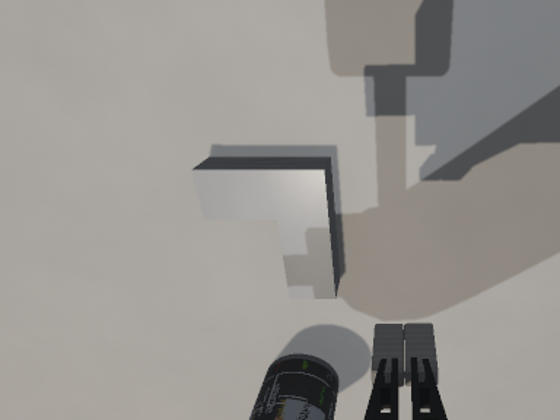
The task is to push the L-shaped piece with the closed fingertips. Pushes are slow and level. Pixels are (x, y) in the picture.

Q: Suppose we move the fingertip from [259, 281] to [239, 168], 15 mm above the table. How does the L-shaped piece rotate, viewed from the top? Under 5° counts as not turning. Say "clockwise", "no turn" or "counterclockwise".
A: clockwise

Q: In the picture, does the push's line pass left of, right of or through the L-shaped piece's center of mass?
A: Left of it

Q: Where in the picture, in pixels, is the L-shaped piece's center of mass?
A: [288, 217]

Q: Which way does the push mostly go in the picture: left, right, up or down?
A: up
